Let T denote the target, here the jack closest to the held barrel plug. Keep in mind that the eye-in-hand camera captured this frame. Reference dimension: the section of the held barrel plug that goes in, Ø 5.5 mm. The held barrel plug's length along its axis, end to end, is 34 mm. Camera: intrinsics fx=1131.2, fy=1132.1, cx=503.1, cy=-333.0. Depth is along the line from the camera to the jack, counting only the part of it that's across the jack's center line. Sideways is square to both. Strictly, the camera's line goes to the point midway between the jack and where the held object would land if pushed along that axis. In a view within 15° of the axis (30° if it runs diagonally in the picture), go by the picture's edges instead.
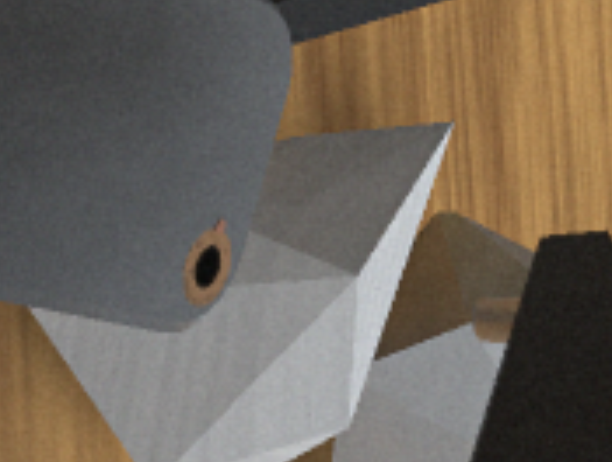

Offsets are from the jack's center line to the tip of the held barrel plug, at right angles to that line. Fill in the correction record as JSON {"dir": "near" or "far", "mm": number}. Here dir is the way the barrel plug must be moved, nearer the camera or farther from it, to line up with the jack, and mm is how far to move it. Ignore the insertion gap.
{"dir": "near", "mm": 8.3}

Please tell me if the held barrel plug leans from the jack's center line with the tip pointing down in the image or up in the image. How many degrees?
Down, 7 degrees

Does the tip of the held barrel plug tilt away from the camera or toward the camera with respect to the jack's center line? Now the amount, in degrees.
Can't tell exactly from this view: probably between 17 degrees toward and 13 degrees away. I'd look again from closer, or from another side.

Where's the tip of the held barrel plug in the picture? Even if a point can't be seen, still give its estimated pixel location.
[478, 318]

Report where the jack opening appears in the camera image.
[207, 266]

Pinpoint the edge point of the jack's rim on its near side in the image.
[195, 264]

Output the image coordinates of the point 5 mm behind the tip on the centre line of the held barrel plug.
[509, 320]

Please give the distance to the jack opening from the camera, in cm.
20.2 cm

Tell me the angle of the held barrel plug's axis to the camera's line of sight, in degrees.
59 degrees

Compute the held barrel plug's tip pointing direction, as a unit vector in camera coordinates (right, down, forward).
[-0.87, 0.22, 0.45]

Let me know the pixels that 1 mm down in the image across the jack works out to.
7.5

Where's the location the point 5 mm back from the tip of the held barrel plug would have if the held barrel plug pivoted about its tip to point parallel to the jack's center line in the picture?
[509, 325]

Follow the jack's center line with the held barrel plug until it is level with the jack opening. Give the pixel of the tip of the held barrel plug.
[240, 270]

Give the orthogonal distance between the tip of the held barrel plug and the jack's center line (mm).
8.3 mm
